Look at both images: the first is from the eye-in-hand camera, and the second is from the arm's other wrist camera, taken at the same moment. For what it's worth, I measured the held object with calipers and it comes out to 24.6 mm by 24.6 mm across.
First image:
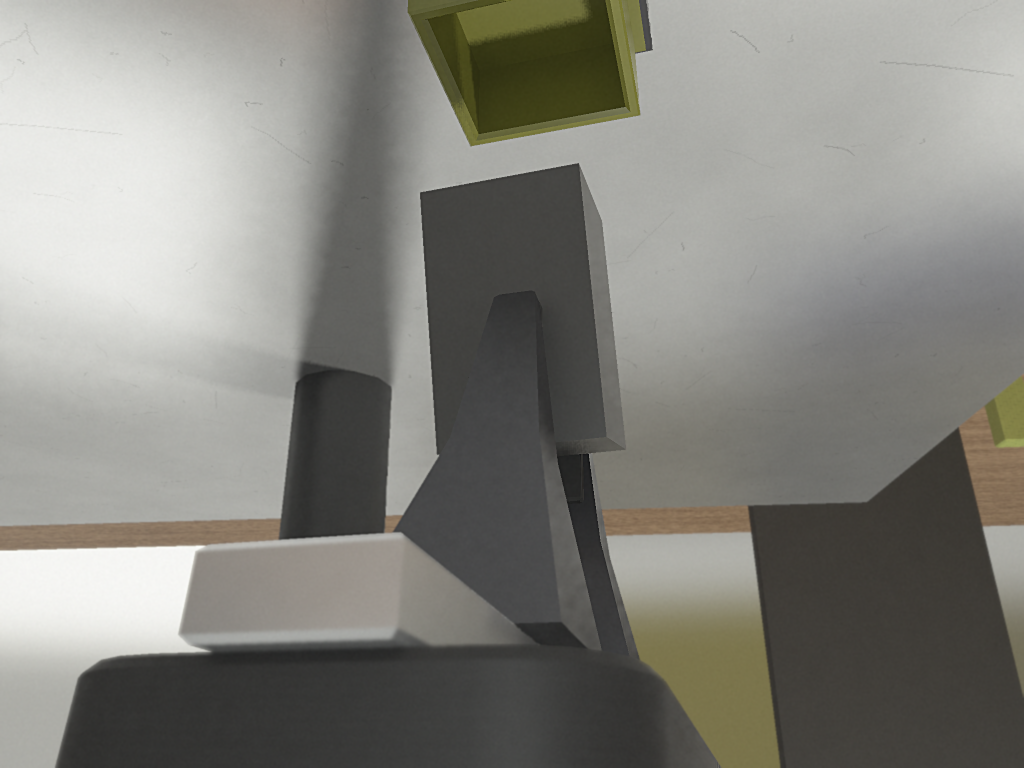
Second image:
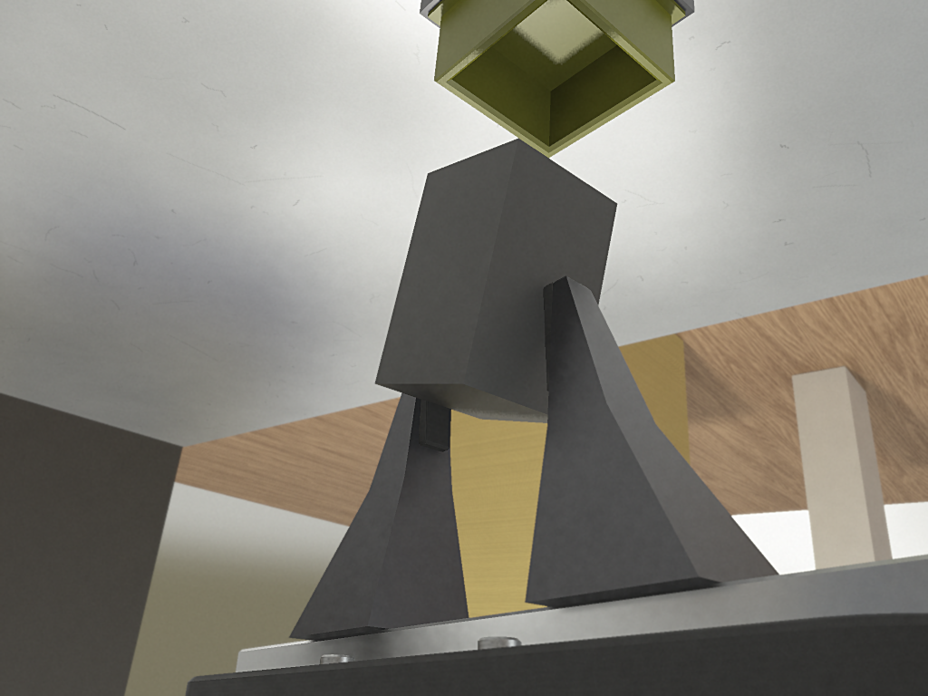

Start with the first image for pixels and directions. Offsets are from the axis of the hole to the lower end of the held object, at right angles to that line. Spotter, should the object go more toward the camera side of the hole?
Yes
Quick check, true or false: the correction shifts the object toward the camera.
True
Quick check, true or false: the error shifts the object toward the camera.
False
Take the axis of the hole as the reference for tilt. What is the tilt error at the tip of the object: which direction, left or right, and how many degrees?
Left, 4°
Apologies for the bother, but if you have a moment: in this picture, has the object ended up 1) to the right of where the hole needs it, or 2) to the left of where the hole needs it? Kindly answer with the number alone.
2
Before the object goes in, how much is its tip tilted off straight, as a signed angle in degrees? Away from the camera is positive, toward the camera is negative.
-13°
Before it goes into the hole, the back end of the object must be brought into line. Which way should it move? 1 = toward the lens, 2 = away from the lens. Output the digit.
1
